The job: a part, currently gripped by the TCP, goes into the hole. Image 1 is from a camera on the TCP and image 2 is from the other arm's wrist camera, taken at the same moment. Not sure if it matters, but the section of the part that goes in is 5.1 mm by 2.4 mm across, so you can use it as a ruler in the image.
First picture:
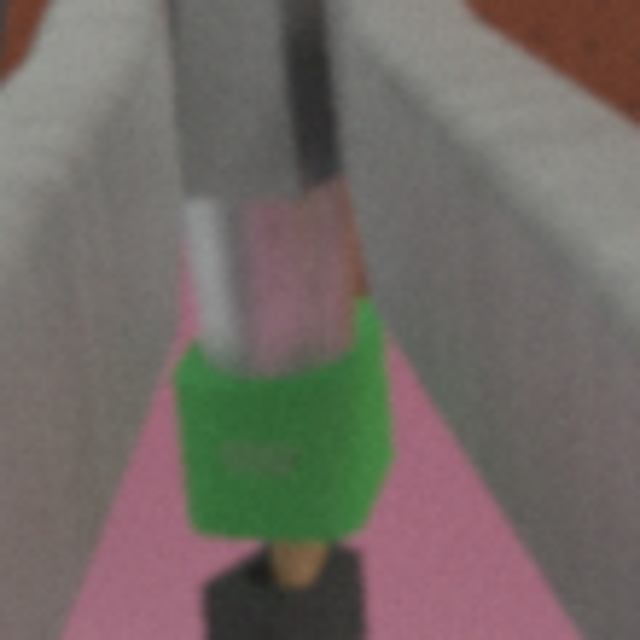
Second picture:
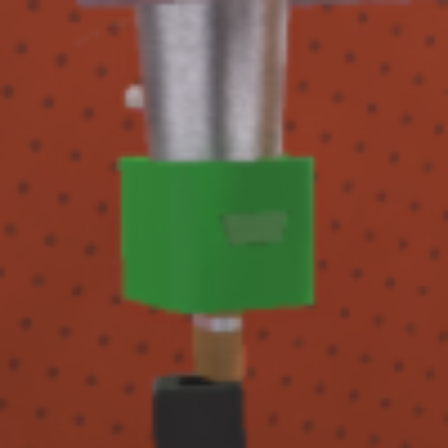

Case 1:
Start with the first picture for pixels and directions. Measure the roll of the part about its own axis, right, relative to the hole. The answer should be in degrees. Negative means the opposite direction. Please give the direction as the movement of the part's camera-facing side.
23

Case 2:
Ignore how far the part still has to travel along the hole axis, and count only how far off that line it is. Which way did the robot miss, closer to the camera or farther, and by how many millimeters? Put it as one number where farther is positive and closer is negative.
-1 mm

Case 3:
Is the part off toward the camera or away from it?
toward

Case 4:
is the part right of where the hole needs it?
yes

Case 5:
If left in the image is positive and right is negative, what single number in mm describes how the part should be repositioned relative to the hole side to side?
+1 mm

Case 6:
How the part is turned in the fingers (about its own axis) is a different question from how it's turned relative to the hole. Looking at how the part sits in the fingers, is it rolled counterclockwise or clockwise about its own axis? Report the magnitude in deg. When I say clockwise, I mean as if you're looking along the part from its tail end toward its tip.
16 degrees clockwise

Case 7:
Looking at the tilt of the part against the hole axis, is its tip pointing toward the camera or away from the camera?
Away

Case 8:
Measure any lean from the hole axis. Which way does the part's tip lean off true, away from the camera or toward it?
Away

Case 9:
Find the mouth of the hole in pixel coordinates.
[281, 564]

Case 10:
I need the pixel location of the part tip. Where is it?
[301, 565]

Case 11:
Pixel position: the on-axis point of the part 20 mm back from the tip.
[272, 269]

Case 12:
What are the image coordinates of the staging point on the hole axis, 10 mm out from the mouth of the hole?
[268, 418]

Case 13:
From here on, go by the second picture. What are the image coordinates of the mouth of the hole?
[197, 380]

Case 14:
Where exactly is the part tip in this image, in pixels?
[218, 375]

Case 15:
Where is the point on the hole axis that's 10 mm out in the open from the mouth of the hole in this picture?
[190, 239]

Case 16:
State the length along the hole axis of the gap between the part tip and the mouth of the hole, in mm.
0

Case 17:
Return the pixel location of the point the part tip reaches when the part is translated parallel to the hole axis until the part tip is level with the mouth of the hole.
[218, 379]

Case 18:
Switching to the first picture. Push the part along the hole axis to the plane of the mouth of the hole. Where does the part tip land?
[301, 569]
